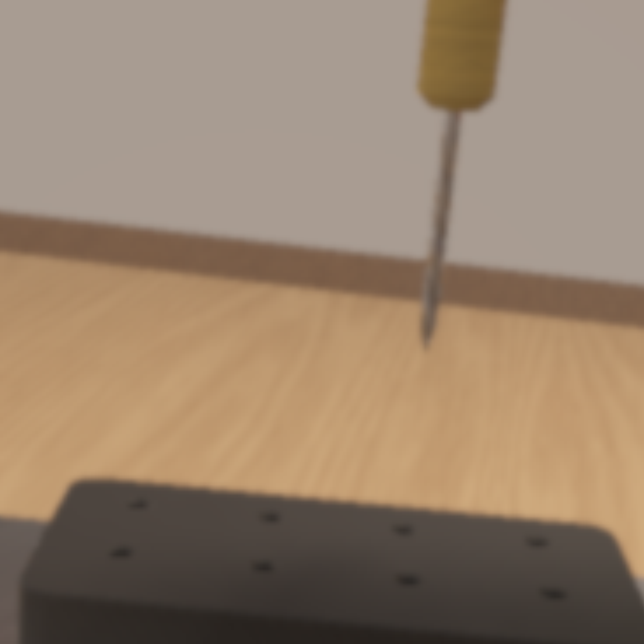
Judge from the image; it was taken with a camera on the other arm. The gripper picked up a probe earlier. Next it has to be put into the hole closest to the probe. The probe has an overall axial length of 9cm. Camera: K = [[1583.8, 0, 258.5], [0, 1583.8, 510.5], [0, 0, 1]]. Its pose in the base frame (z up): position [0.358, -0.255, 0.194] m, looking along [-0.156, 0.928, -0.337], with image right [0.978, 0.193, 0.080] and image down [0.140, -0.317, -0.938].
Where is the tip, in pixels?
(424, 351)

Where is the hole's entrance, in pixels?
(403, 528)

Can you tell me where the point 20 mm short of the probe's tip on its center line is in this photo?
(442, 205)

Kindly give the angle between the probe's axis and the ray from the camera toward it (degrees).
77

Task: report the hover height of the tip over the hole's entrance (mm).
26.1

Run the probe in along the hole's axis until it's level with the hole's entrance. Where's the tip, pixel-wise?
(403, 528)

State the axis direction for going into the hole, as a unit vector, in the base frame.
[0.00, 0.00, -1.00]

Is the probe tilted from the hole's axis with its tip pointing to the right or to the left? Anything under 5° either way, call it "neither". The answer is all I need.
neither

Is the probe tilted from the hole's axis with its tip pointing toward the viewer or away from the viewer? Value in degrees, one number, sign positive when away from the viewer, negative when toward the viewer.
0

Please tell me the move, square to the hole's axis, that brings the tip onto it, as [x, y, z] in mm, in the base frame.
[0.0, 0.0, 0.0]
